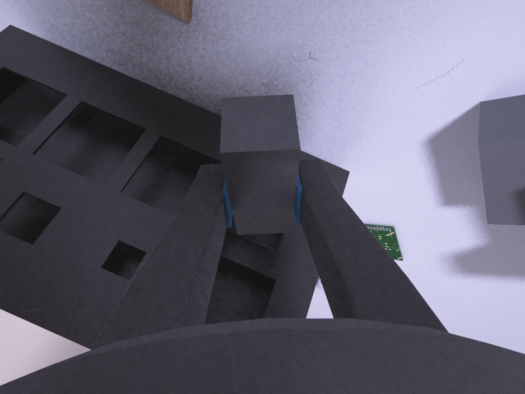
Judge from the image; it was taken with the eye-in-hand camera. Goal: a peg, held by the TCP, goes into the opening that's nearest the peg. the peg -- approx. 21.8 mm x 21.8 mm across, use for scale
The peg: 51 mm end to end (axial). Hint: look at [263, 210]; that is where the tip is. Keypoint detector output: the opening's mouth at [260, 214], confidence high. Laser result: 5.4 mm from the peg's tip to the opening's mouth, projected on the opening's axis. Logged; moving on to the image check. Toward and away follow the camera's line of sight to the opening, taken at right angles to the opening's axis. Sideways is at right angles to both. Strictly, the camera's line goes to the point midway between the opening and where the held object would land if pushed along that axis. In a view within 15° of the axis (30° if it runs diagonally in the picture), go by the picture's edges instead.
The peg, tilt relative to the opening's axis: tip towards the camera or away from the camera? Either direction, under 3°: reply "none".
none
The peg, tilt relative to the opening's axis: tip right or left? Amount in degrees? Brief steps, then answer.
Tip at [263, 210]
50 mm back along its center line: [259, 125]
If it were straight, that would be at [294, 140]
The difference has a component of 38.8 px left
At about 3.46 px/mm, that's 38.8 / 3.46 = 11.2 mm
Its rear end leans asin(11.2 / 50) = 13° that way, so its tip points right
Final answer: 13° right
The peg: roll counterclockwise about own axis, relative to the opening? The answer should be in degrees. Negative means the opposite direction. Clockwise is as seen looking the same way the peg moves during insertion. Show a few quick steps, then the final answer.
Across its tip, its midline runs from [237, 211] to [288, 209]
Matched to the opening, that would run from [239, 202] to [287, 218]
So it's rolled about 23° counterclockwise
Final answer: 23
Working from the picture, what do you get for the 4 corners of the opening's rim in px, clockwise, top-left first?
[245, 181], [293, 202], [275, 248], [223, 226]
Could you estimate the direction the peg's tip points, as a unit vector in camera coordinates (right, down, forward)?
[0.03, 0.53, 0.85]
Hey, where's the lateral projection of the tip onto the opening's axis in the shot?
[262, 209]
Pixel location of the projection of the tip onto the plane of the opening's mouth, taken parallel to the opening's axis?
[261, 215]
